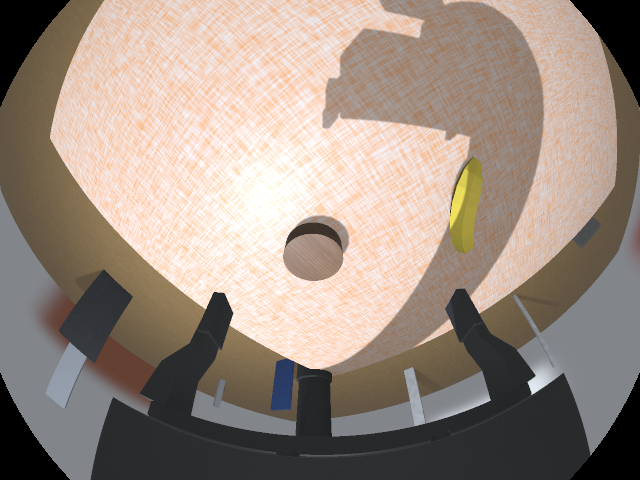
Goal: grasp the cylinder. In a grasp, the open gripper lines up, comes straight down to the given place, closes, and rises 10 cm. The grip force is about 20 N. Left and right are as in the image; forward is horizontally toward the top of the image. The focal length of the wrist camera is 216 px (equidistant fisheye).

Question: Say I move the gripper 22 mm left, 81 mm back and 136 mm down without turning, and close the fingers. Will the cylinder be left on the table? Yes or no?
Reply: No

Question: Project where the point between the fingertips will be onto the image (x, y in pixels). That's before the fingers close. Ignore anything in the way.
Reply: (310, 258)

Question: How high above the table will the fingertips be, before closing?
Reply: 11 mm

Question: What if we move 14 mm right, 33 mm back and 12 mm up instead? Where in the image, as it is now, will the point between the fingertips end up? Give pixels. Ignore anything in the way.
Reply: (368, 362)

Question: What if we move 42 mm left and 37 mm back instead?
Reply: (265, 344)
